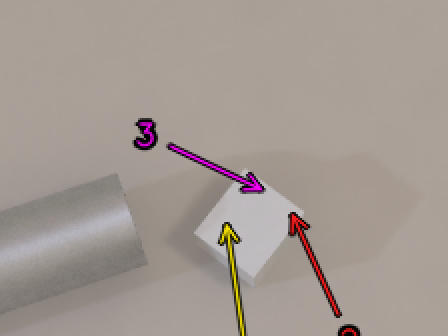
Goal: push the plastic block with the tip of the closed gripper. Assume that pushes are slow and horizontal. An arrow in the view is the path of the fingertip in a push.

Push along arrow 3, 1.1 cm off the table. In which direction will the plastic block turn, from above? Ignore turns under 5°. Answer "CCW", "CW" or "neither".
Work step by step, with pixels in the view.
The push goes from (170, 146) to (260, 189).
In the view, it goes mostly right.
The center of mass is at (249, 228).
The push's line passes above the center of mass.
Pushing right, above the center of mass, turns it clockwise.
Answer: CW
